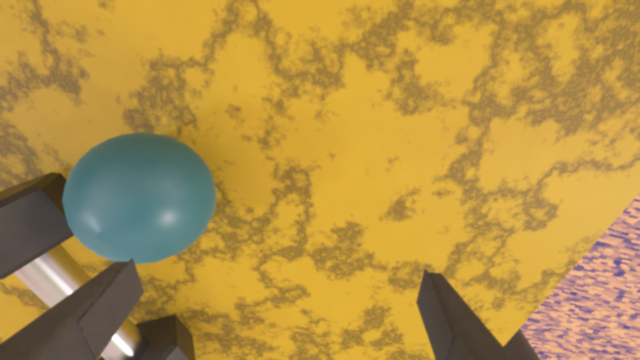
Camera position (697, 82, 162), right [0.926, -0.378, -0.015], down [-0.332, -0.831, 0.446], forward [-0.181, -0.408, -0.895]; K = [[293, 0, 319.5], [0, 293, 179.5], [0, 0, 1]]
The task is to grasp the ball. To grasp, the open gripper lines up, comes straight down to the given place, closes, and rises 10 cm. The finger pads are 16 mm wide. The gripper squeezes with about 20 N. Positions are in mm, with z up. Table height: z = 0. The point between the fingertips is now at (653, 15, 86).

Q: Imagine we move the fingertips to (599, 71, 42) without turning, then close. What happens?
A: It slips out as the fingers close.

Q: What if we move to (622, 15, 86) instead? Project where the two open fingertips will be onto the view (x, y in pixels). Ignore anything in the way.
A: (70, 298) and (337, 308)

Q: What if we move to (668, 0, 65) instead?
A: (216, 256) and (448, 264)

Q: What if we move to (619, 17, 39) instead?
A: (135, 225) and (327, 232)
